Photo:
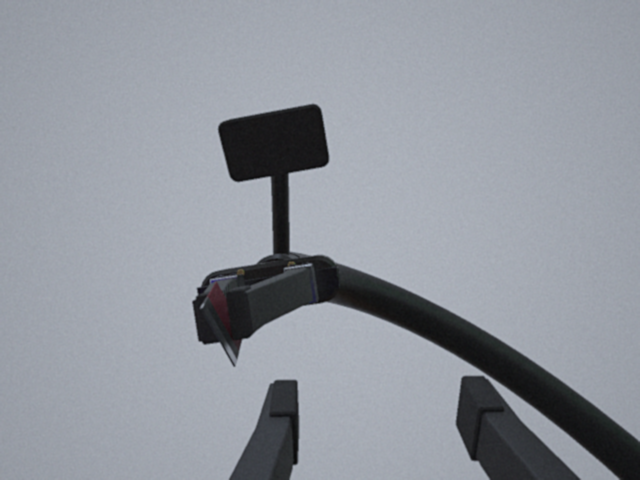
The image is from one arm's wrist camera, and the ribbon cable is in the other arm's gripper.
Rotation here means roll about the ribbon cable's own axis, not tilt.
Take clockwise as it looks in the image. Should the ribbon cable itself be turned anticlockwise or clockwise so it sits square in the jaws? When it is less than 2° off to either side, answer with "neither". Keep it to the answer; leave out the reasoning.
Clockwise
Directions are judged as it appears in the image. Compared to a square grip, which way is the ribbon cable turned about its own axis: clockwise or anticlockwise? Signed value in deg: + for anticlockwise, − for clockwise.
15
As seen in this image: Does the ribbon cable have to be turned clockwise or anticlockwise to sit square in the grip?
Clockwise
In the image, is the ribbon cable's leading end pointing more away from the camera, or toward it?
Toward
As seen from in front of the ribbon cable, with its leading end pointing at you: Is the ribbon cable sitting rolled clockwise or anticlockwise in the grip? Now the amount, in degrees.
Anticlockwise, 15°
